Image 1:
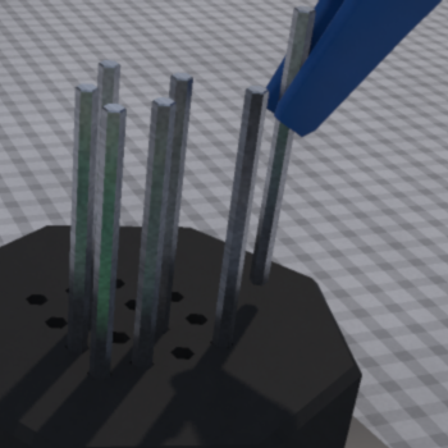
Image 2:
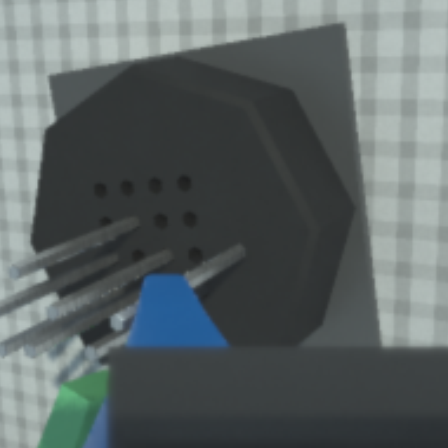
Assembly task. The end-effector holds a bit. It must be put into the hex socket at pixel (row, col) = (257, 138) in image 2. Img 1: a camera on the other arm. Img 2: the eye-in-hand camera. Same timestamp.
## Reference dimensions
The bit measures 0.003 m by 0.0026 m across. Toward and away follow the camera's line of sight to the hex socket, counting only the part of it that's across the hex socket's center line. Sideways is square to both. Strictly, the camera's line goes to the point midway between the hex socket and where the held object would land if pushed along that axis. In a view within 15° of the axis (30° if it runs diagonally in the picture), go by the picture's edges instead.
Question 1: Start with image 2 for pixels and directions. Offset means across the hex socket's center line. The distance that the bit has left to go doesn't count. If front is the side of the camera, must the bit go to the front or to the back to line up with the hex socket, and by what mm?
To the back, 24 mm.

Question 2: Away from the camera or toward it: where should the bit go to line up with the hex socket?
Away from it

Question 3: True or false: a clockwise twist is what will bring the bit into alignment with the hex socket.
False
